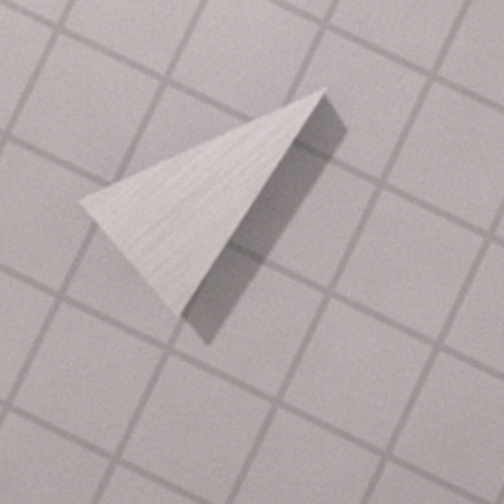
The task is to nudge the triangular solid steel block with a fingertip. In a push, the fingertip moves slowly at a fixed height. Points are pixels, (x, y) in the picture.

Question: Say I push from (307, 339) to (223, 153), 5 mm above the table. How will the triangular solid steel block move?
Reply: It slides, and turns counterclockwise by about 25° (seen from above).
